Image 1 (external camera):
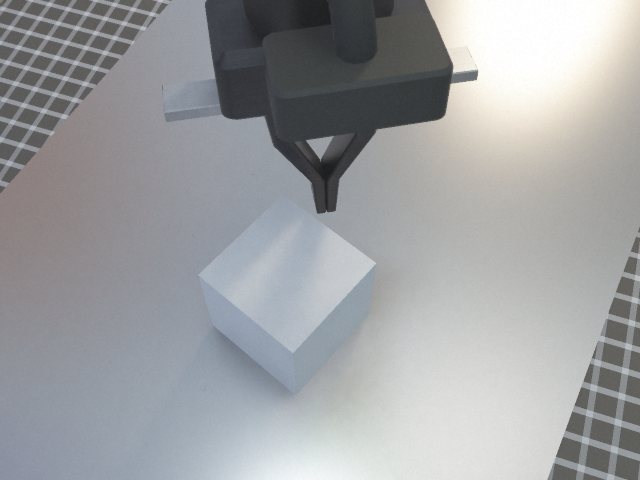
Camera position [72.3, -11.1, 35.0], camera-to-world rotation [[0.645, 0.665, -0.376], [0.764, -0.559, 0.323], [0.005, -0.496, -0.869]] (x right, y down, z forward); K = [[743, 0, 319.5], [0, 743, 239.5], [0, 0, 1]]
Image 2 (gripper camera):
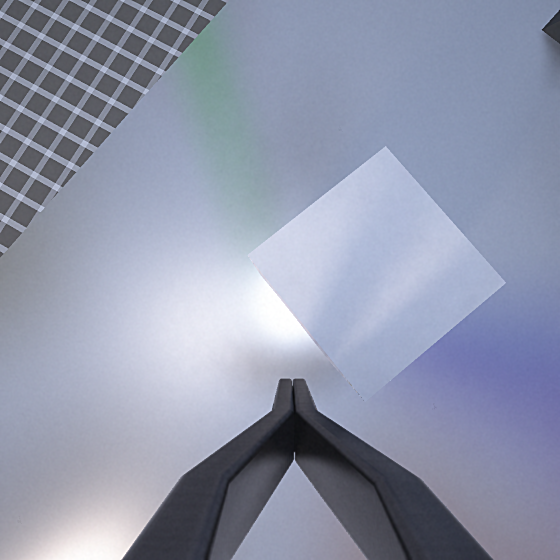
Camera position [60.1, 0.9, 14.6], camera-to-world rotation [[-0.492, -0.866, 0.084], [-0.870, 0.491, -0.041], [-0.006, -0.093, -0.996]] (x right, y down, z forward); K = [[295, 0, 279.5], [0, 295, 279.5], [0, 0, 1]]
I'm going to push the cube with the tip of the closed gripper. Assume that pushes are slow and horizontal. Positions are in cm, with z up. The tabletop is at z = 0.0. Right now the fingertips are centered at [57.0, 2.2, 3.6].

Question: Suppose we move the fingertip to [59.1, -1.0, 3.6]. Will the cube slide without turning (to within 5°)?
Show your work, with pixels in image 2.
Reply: The push goes from [292, 400] to [341, 306].
In image 2, it goes mostly up.
The center of mass is at [353, 278]. Projected to the push's height, it's at [358, 275].
The push's line passes through the center of mass.
Pushing up, through the center of mass, slides it with almost no turn.
Answer: Yes.

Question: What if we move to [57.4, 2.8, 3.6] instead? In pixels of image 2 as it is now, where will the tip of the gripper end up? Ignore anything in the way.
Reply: [272, 400]
